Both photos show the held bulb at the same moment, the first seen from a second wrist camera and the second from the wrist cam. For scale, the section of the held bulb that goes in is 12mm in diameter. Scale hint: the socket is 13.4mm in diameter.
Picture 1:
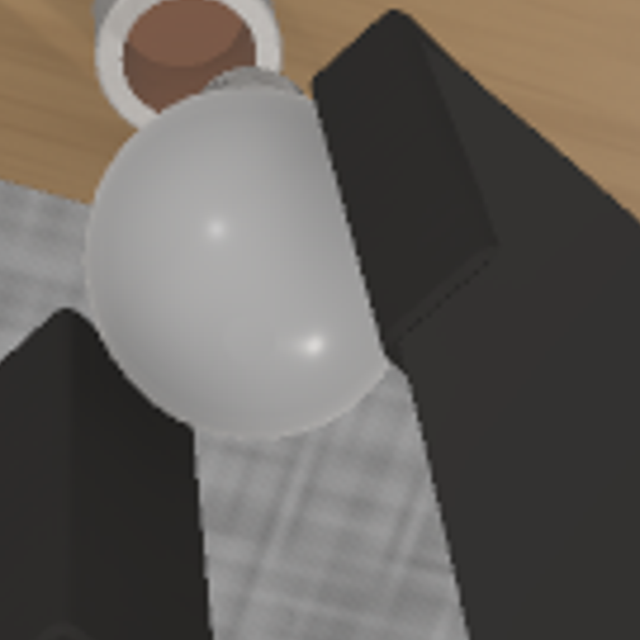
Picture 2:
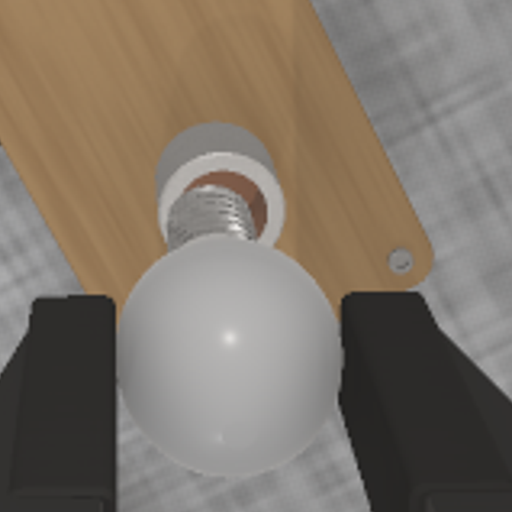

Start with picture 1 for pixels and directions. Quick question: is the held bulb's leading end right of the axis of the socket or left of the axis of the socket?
Right
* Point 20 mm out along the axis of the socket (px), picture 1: (204, 157)
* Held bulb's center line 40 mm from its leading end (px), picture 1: (249, 338)
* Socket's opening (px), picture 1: (189, 58)
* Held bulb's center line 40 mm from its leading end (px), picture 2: (239, 433)
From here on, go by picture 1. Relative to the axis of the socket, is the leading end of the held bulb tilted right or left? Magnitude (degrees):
Right, 5°
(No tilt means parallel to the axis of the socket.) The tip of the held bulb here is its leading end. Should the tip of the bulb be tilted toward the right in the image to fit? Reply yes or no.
no
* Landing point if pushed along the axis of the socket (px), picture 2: (202, 185)
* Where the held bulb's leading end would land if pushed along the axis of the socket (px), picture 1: (240, 67)
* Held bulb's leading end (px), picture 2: (208, 221)
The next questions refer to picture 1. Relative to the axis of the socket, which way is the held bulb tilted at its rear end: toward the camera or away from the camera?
Toward
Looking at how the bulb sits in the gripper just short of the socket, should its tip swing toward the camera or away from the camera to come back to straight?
Its tip should swing 7° toward the camera.
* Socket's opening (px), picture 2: (222, 214)
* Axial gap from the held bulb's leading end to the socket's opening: 12 mm
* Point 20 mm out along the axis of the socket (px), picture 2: (235, 278)
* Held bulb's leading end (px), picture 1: (253, 125)
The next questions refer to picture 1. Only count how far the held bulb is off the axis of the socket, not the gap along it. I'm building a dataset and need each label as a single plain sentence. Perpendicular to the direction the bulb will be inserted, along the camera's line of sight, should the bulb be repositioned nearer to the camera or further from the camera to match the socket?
It should be repositioned nearer to the camera.
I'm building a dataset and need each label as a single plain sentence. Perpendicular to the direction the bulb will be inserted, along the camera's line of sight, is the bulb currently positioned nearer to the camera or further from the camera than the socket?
It is positioned further from the camera.
